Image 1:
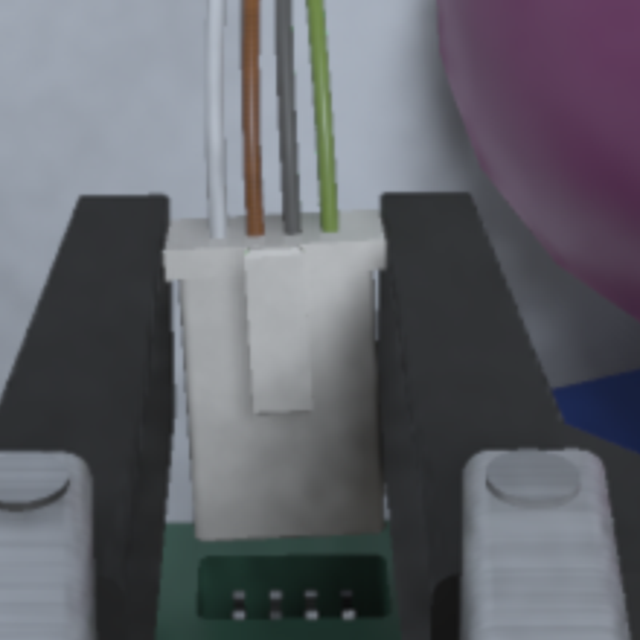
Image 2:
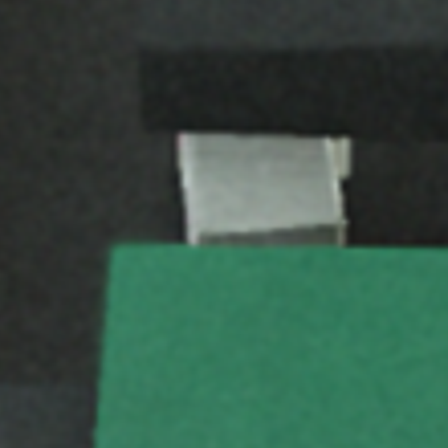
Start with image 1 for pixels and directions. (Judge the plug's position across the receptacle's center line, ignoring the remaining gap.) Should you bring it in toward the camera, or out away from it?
In toward the camera
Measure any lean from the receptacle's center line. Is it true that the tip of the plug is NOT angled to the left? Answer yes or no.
yes
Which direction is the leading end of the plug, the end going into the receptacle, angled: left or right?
right
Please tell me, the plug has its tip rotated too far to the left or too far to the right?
Too far to the right.
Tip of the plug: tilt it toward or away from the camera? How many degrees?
Away, 7.7°
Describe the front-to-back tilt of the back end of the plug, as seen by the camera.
Leaning away from the camera
